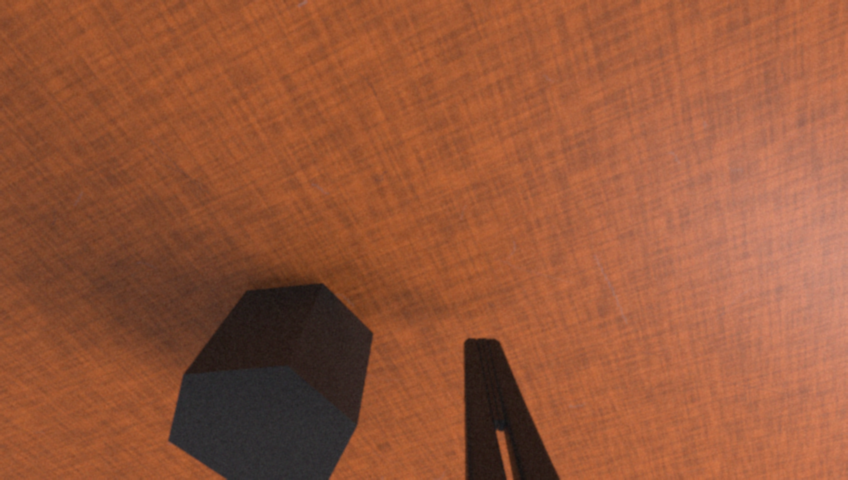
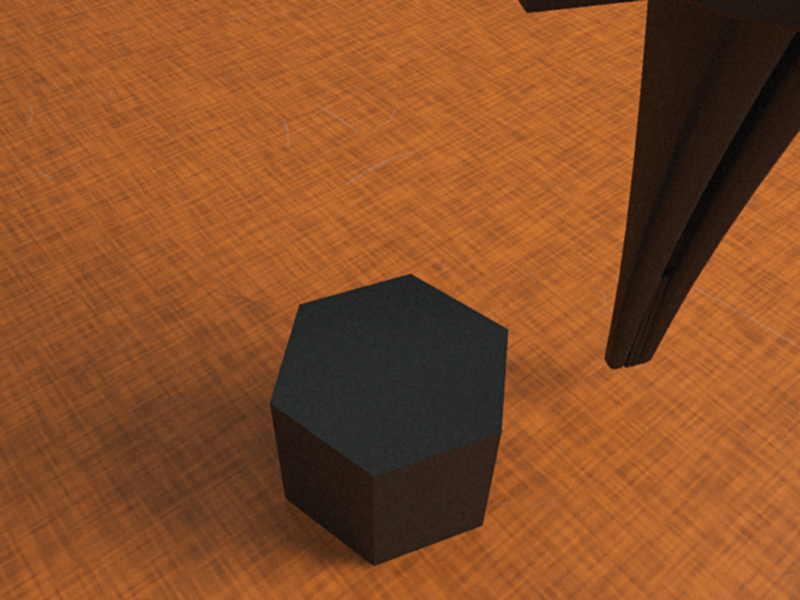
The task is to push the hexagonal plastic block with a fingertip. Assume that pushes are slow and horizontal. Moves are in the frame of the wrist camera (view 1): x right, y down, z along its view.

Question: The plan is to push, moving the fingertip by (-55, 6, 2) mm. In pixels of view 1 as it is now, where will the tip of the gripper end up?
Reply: (336, 355)

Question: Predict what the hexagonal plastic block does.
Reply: It slides along with almost no turn.

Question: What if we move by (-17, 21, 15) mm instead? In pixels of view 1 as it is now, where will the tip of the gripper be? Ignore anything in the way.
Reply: (435, 383)
